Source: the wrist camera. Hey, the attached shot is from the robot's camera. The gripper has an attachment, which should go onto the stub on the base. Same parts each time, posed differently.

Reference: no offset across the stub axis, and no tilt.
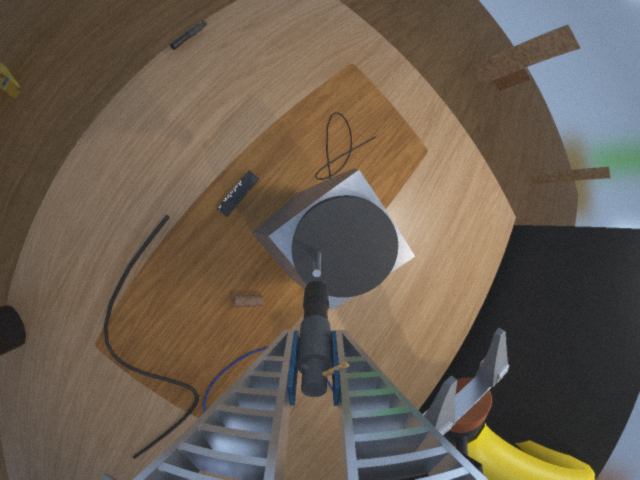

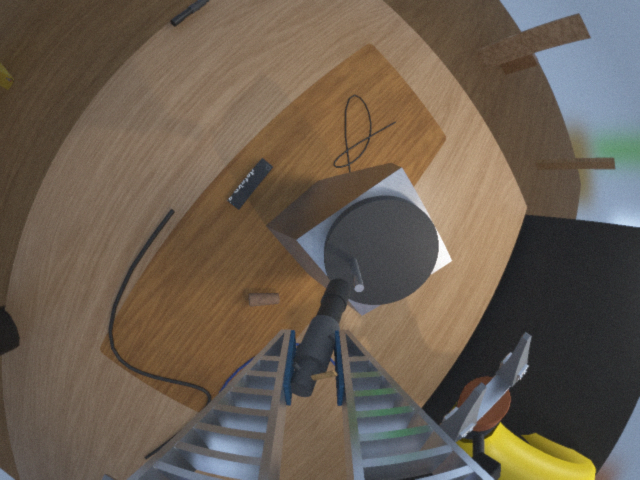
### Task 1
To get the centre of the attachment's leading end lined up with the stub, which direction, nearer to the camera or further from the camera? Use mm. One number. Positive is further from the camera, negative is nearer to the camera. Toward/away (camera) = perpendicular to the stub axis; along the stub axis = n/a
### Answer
3.4
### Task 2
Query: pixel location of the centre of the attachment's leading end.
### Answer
(339,288)
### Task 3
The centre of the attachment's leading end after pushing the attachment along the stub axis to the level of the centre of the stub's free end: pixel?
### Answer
(339,286)
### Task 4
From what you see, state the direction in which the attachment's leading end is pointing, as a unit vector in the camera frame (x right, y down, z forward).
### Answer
[0.26, -0.38, 0.89]
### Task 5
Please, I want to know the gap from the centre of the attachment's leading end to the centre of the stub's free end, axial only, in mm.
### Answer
1.7

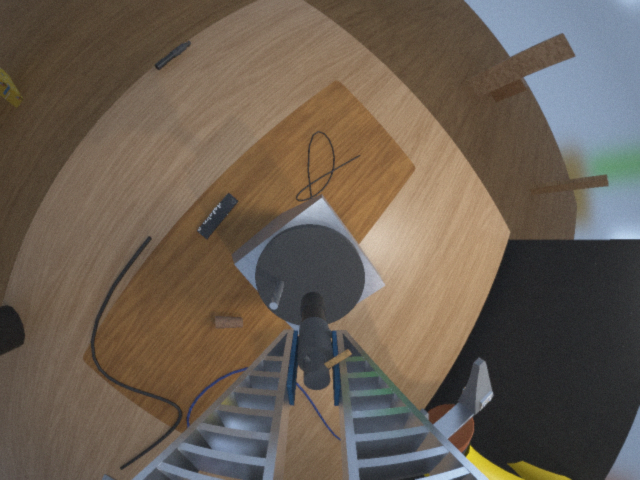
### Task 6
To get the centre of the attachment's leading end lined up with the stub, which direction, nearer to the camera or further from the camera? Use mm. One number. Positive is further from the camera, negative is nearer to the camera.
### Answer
13.3
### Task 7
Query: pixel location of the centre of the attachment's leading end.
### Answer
(312,302)
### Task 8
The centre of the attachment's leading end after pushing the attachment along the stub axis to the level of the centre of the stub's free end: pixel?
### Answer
(313,293)
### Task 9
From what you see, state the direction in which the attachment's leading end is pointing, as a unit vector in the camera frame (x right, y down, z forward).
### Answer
[-0.05, -0.16, 0.99]
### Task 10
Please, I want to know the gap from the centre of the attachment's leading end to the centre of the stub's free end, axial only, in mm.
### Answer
9.8

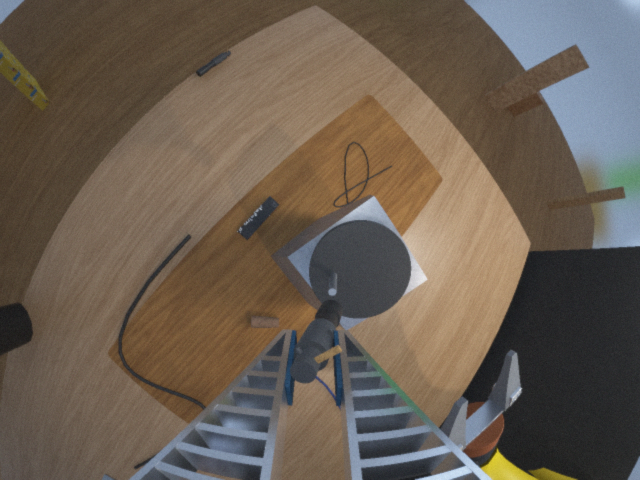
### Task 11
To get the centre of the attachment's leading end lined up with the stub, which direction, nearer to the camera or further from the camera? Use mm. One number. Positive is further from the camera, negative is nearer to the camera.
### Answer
0.0
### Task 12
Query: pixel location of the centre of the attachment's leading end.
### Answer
(331,310)
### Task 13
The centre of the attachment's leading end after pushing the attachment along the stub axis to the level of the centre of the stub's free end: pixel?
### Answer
(332,292)
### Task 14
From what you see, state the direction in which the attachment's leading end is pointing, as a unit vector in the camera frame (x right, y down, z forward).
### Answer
[0.18, -0.04, 0.98]
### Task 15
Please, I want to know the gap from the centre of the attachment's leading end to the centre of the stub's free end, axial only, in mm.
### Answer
24.2

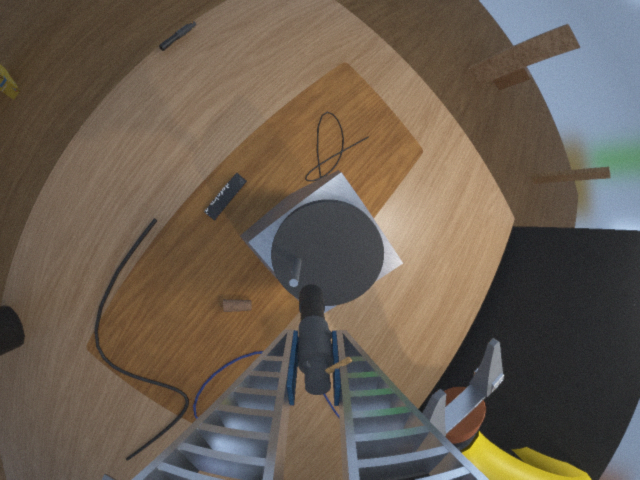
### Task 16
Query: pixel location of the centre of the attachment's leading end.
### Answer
(311,294)
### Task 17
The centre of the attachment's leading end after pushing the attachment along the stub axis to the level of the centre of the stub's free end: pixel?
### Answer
(311,284)
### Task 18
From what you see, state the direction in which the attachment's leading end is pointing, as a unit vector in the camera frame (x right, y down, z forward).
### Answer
[-0.06, -0.28, 0.96]
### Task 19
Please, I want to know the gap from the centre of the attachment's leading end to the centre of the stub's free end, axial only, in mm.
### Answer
10.8

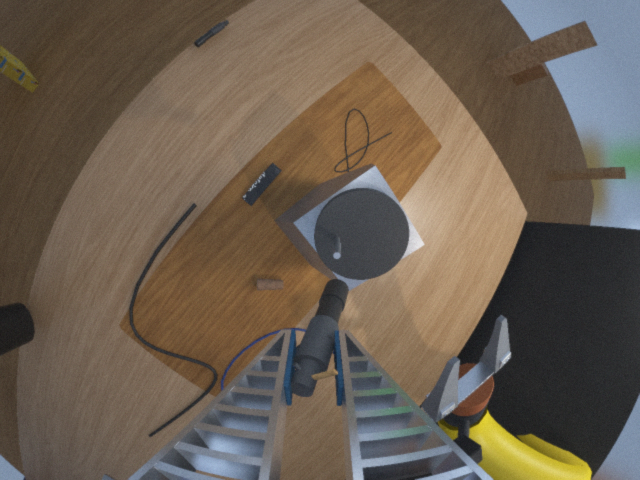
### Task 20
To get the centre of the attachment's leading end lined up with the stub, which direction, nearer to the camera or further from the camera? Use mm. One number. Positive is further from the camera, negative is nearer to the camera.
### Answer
2.1
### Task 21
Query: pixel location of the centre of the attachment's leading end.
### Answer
(336,288)
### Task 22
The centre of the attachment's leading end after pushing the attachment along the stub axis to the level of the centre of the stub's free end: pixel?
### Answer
(337,252)
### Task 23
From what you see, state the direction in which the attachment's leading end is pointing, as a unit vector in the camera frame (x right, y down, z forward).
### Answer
[0.24, -0.37, 0.90]
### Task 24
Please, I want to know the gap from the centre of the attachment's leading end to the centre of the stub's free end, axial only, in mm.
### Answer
45.4
